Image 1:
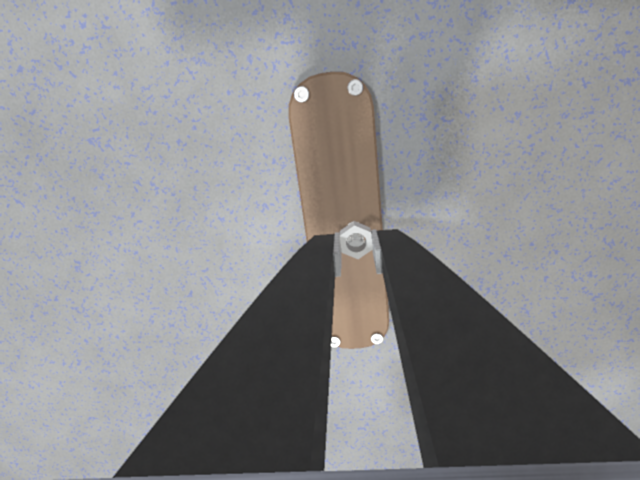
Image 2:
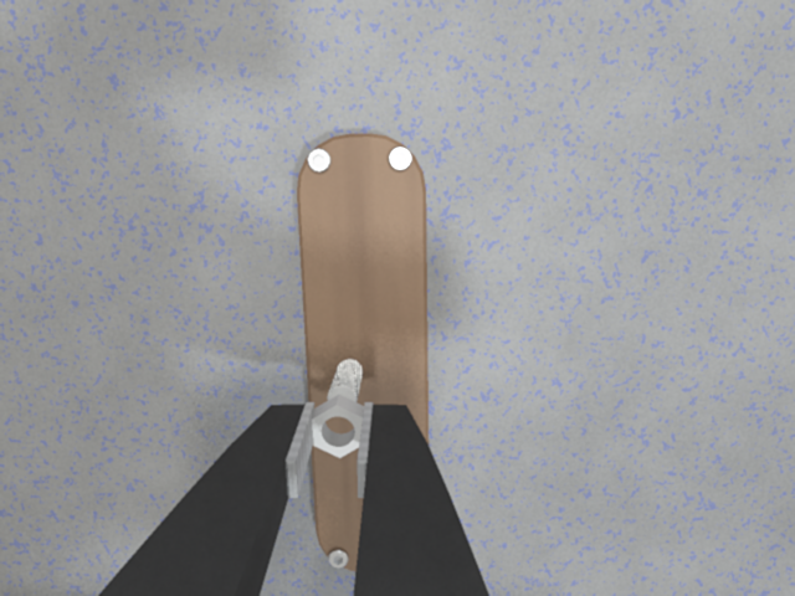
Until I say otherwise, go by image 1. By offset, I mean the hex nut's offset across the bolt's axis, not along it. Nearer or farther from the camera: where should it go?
farther
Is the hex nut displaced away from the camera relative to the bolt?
No
